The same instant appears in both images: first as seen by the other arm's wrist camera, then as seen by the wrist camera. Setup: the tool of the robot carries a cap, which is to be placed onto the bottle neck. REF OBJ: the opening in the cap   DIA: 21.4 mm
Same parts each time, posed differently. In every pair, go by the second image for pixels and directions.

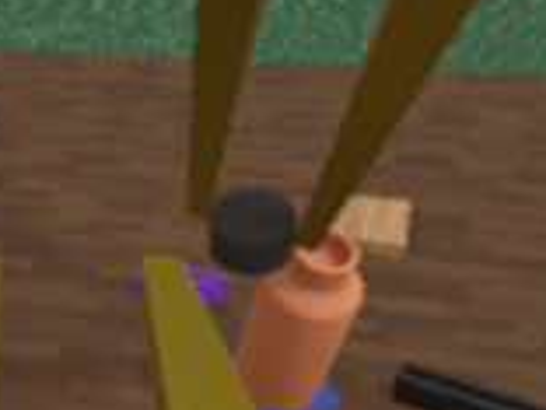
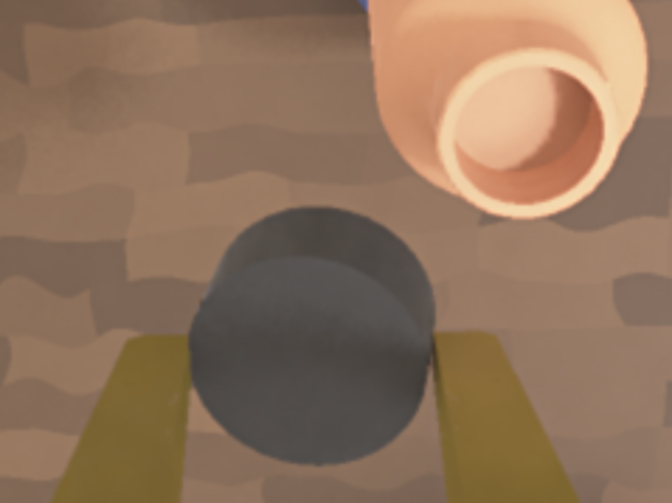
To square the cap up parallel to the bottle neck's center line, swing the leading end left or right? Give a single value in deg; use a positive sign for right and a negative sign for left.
-8

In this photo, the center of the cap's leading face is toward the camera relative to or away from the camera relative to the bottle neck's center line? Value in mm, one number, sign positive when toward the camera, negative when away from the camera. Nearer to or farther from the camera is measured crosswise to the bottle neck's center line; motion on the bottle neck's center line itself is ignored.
-13.5

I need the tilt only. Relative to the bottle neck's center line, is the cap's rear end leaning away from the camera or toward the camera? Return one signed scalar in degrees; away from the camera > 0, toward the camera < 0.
-4
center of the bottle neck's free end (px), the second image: (528, 137)

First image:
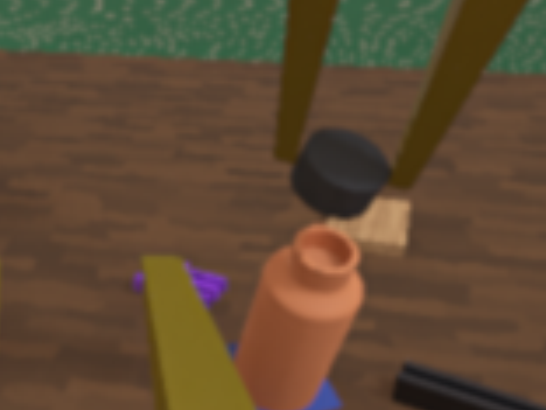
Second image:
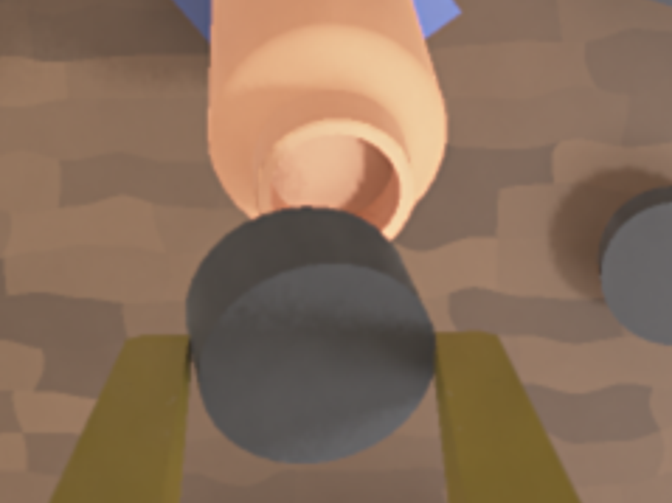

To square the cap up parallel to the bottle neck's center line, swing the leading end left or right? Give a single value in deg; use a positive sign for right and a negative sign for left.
8

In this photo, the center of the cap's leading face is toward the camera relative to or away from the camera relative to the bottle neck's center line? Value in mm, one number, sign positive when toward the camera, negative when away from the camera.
-0.2

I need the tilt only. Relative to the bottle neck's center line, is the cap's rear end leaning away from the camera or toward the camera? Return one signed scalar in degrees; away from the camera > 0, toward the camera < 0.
1
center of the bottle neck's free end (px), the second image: (335, 194)

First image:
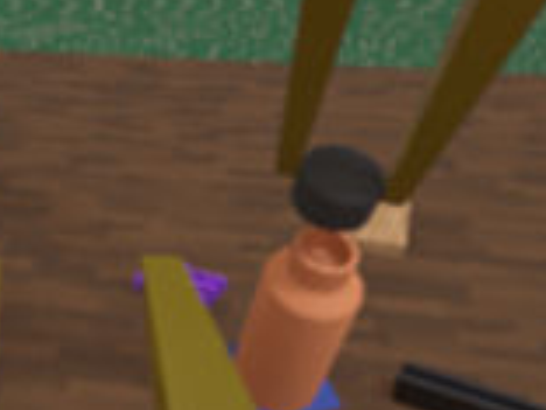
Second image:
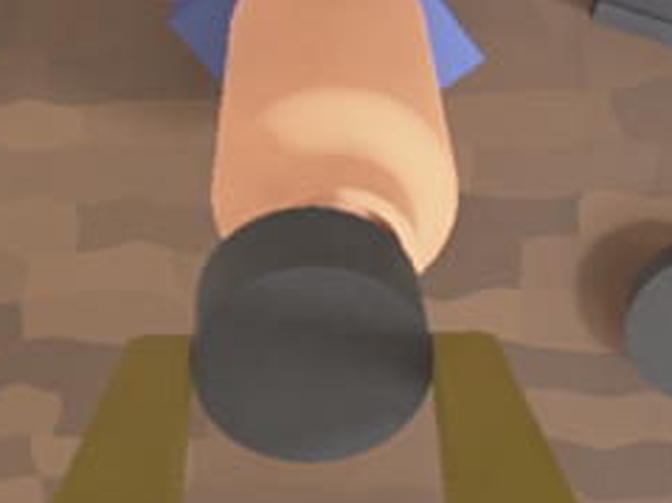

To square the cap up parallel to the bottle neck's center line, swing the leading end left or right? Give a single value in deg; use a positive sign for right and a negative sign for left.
2

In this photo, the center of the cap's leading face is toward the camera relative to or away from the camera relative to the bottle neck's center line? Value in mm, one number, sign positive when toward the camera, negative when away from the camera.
4.0

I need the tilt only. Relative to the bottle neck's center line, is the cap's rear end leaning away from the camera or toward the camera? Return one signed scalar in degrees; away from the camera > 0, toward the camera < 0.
1
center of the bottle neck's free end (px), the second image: (337, 263)
